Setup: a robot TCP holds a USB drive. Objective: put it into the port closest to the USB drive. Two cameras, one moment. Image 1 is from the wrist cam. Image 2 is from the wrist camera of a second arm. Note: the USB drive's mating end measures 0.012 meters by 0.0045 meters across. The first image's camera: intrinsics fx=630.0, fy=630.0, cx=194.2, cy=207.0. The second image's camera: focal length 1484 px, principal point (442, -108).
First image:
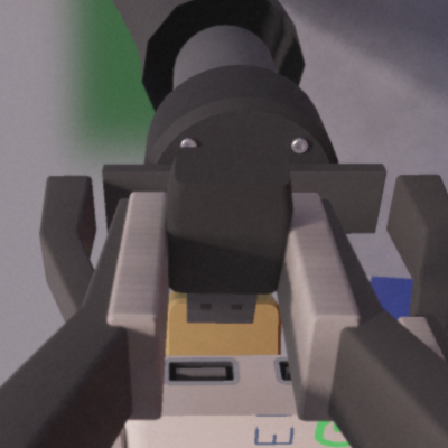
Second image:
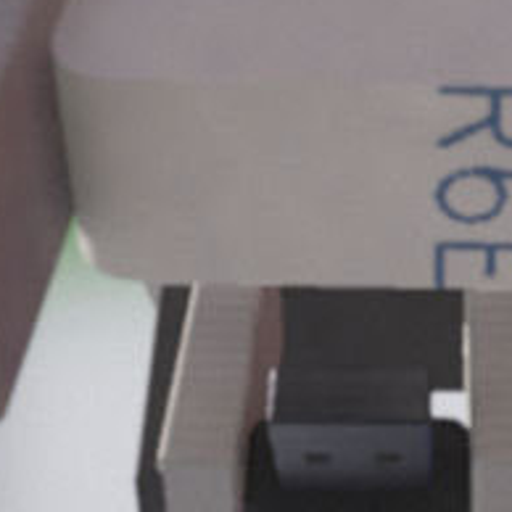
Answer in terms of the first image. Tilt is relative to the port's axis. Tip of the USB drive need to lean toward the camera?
Yes
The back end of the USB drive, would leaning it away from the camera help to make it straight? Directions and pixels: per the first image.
Yes
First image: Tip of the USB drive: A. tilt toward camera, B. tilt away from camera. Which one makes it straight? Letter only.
A
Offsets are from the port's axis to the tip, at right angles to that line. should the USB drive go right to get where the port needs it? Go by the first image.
no
